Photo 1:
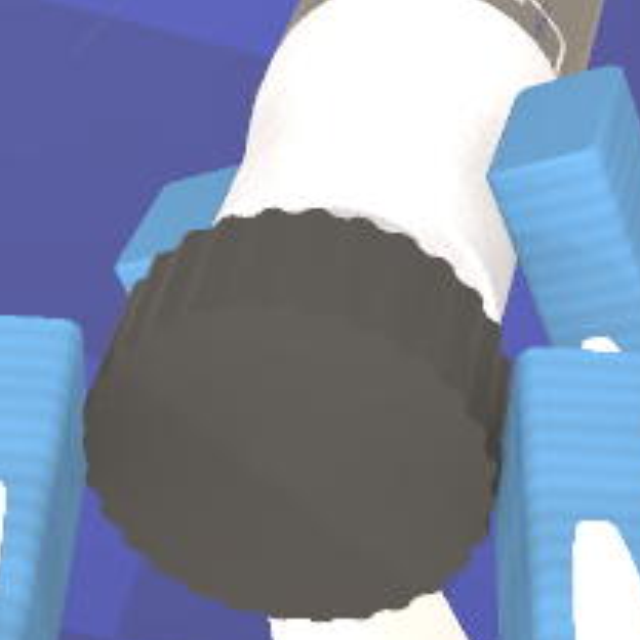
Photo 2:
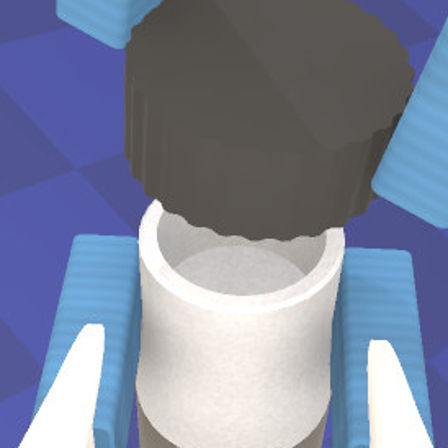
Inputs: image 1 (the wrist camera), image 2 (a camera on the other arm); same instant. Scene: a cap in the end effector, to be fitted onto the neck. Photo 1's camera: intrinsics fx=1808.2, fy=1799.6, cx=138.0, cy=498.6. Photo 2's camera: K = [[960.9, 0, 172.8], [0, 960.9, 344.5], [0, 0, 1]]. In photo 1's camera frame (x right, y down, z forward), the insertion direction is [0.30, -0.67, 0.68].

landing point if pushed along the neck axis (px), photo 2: [251, 219]
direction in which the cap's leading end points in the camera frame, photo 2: [-0.05, 0.62, 0.78]
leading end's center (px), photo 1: [310, 375]
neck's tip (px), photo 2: [241, 232]
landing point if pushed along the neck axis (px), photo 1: [343, 287]
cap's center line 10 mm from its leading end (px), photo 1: [289, 451]
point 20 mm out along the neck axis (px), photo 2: [248, 110]
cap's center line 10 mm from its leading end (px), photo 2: [266, 79]
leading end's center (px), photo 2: [256, 146]
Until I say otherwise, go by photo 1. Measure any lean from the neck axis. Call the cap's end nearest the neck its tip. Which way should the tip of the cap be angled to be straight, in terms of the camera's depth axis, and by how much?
Toward the camera, 2.0°
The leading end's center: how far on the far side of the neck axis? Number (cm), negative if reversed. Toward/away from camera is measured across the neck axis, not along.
-0.28
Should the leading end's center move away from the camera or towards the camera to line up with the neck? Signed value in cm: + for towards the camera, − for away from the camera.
-0.28
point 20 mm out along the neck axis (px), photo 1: [288, 457]
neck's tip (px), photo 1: [341, 312]
